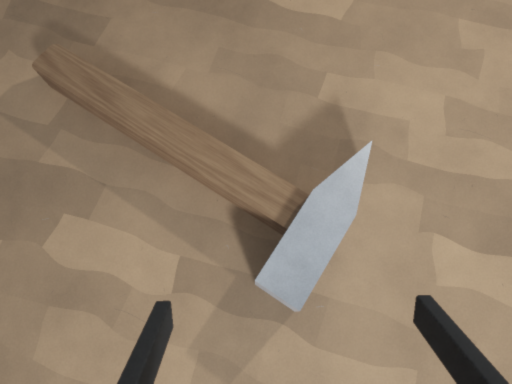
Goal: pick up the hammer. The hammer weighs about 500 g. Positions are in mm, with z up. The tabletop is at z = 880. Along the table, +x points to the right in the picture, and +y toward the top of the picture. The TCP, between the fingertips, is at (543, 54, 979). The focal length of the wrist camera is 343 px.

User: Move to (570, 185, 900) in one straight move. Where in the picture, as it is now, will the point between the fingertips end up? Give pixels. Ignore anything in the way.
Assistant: (316, 92)

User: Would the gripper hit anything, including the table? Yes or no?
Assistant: No
